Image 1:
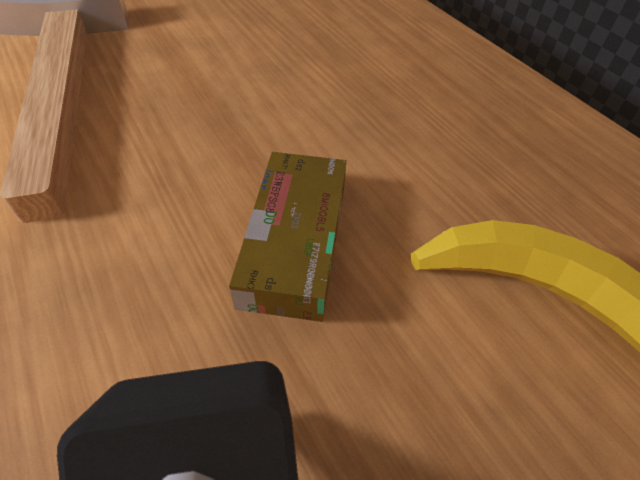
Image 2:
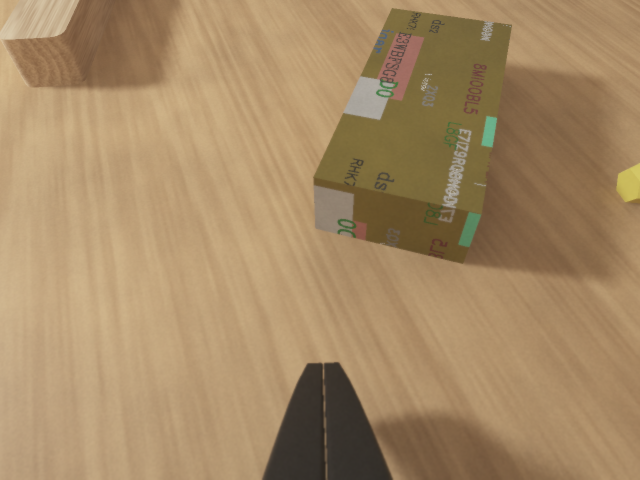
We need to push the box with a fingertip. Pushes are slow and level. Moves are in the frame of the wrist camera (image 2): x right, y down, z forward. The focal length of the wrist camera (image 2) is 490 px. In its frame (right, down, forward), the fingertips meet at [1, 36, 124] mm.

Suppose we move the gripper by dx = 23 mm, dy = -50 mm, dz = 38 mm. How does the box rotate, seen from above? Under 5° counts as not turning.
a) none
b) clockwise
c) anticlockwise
a

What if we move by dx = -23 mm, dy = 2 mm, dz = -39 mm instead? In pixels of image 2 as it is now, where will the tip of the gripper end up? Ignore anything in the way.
[194, 456]
